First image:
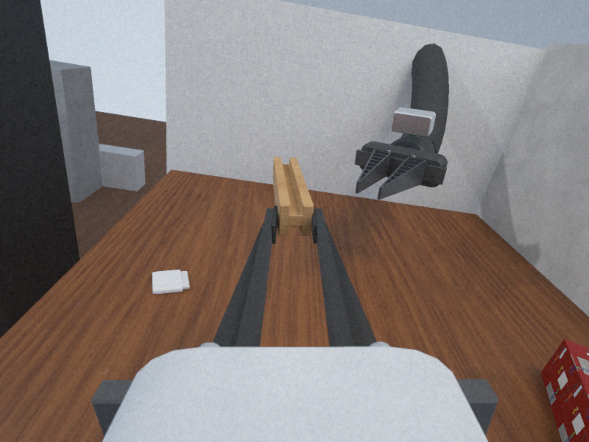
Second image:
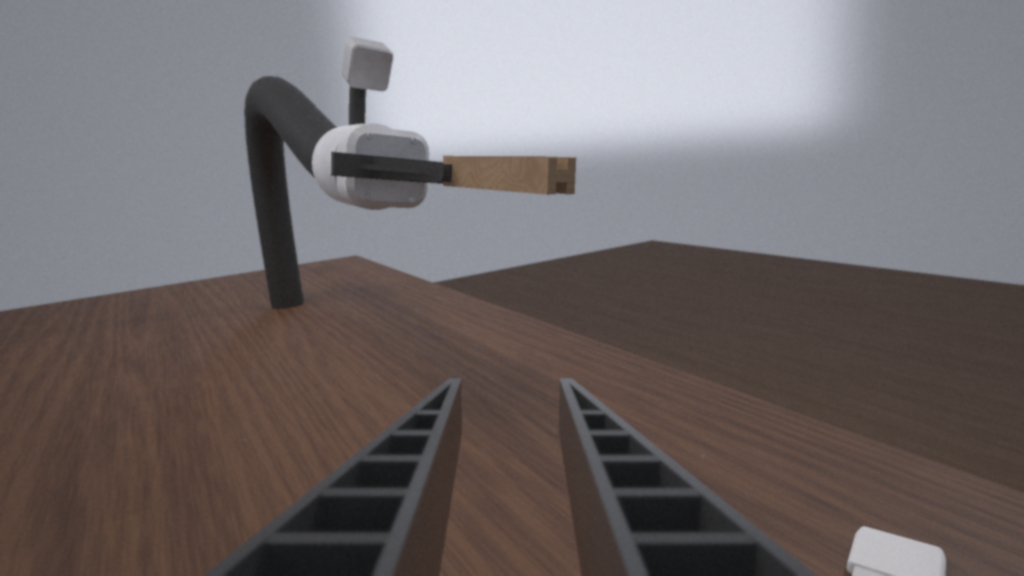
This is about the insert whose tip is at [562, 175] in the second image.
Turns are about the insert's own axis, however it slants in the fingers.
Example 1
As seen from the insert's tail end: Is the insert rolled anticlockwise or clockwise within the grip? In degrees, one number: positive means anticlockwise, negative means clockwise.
-3.9
